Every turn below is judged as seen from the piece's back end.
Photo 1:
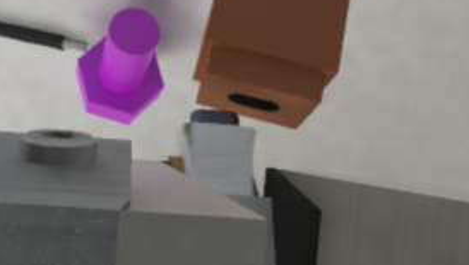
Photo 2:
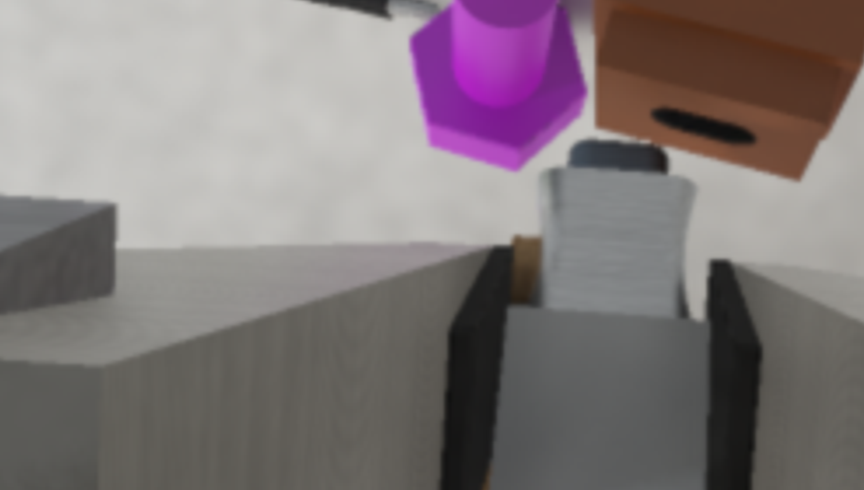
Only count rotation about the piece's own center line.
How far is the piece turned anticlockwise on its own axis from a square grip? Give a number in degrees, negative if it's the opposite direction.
-1
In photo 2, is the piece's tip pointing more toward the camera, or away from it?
Away
